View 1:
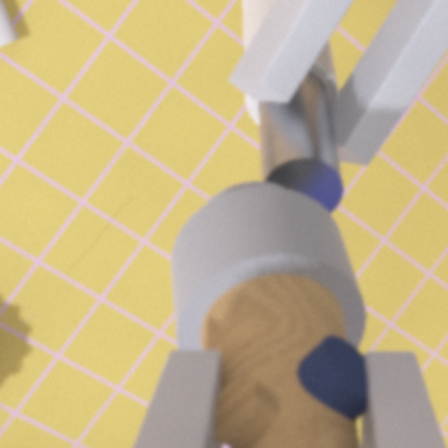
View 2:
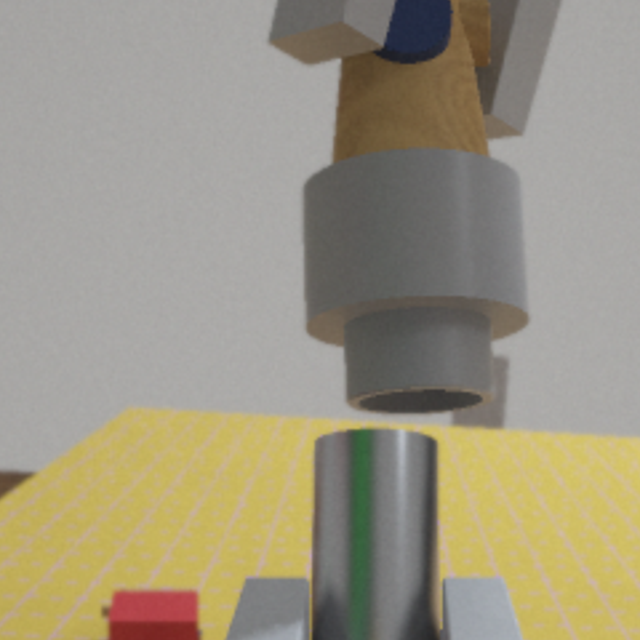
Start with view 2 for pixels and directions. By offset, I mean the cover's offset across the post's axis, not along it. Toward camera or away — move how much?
8 mm toward the camera.
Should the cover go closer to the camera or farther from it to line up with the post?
Closer
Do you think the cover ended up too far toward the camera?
No
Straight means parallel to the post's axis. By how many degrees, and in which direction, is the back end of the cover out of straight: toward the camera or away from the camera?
6°, toward the camera
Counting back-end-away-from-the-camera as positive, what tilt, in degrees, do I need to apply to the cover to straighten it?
6 degrees
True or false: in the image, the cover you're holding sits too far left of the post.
False
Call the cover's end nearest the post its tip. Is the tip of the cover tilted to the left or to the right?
The tip is tilted to the right.
